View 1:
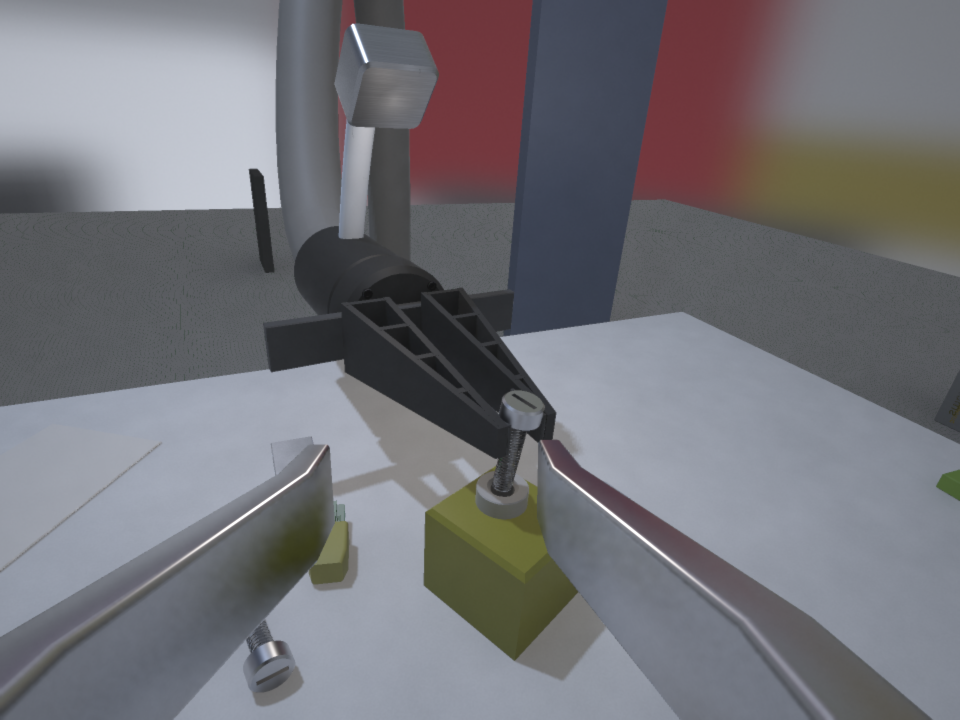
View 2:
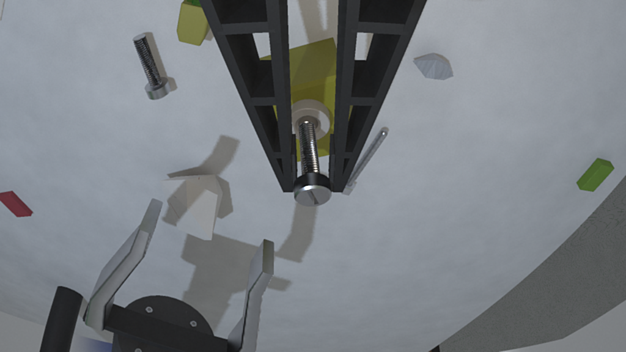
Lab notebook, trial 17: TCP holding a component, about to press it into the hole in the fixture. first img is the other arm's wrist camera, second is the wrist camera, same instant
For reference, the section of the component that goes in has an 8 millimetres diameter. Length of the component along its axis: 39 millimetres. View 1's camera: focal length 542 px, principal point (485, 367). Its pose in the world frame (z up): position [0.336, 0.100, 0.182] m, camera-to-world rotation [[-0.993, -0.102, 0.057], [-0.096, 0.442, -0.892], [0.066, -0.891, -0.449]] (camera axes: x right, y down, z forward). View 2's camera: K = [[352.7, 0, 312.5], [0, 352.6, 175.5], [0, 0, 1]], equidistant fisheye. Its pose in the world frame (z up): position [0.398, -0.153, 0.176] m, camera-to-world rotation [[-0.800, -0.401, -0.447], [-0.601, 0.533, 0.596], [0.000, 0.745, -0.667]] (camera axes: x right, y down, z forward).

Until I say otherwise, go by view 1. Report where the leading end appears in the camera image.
(501, 485)
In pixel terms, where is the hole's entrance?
(502, 486)
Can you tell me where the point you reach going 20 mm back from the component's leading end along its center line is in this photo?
(512, 444)
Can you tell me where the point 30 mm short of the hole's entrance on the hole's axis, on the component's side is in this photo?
(509, 420)
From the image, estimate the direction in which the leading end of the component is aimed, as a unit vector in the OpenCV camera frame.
[-0.18, 0.85, 0.49]
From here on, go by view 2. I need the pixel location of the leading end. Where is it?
(306, 126)
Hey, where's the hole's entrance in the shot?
(308, 125)
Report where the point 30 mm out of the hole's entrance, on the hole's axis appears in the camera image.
(307, 173)
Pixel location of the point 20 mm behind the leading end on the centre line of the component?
(309, 160)
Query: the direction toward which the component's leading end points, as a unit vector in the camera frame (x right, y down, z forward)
[-0.07, -0.81, 0.58]
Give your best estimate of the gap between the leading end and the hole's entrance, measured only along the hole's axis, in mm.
0.6
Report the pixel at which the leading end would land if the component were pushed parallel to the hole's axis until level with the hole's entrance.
(306, 125)
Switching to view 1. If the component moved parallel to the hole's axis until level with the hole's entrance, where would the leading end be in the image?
(501, 486)
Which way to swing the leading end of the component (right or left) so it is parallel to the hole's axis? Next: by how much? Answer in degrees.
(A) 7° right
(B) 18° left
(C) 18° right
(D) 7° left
A
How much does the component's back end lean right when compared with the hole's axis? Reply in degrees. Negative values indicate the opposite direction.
+7
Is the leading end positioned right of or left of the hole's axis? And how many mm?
0.5 mm left
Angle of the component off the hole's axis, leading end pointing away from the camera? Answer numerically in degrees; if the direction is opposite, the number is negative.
+2
